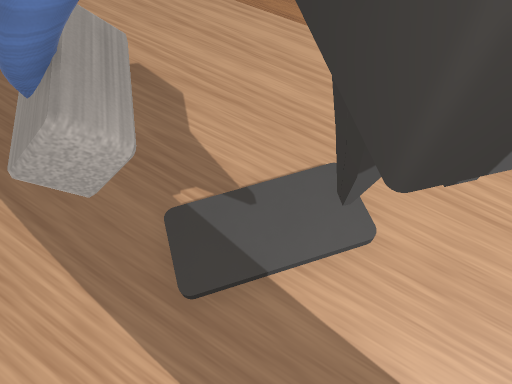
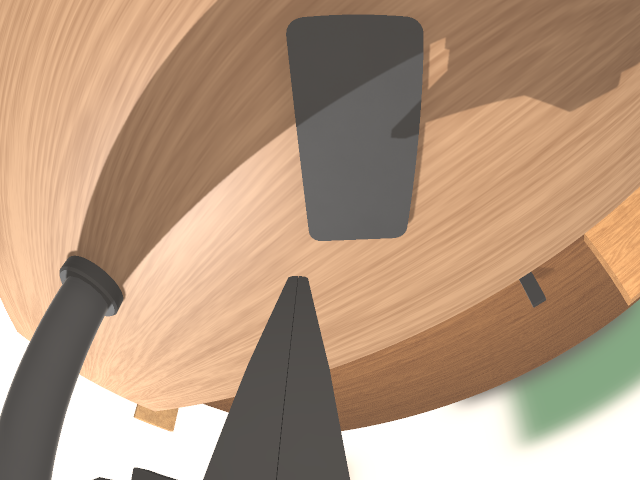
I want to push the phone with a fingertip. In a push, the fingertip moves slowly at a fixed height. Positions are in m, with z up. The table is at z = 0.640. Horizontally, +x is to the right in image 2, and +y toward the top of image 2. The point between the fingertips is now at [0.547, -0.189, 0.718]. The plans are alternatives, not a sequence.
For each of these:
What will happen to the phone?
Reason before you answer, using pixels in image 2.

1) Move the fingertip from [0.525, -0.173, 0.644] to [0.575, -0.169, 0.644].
Center of mass: [358, 140]
Path: [269, 164] to [353, 159]
Looking along the push, its line passes 0.012 m right of the center of mass.
Pushing on the right turns it counterclockwise.
Answer: It slides, and turns counterclockwise by about 15° (seen from above).

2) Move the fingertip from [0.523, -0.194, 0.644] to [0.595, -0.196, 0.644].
Center of mass: [358, 140]
Path: [270, 194] to [381, 198]
Looking along the push, its line passes 0.038 m right of the center of mass.
Pushing on the right turns it counterclockwise.
Answer: It slides, and turns counterclockwise by about 35° (seen from above).

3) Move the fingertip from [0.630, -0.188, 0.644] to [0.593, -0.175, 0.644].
Center of mass: [358, 140]
Path: [434, 190] to [382, 170]
Looking along the push, its line passes 0.013 m left of the center of mass.
Pushing on the left turns it clockwise.
Answer: It slides, and turns clockwise by about 10° (seen from above).

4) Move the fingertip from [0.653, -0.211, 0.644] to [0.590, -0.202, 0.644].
Center of mass: [358, 140]
Path: [455, 220] to [373, 207]
Looking along the push, its line passes 0.043 m left of the center of mass.
Pushing on the left turns it clockwise.
Answer: It slides, and turns clockwise by about 15° (seen from above).

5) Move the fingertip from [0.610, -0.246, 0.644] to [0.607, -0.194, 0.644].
Center of mass: [358, 140]
Path: [392, 255] to [399, 197]
Looking along the push, its line passes 0.027 m right of the center of mass.
Pushing on the right turns it counterclockwise.
Answer: It slides, and turns counterclockwise by about 5° (seen from above).

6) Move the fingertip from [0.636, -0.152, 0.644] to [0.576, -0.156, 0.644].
Center of mass: [358, 140]
Path: [455, 141] to [357, 140]
The line of the push goes through the center of mass.
That leaves almost no lever to turn it.
Answer: It slides along with almost no turn.
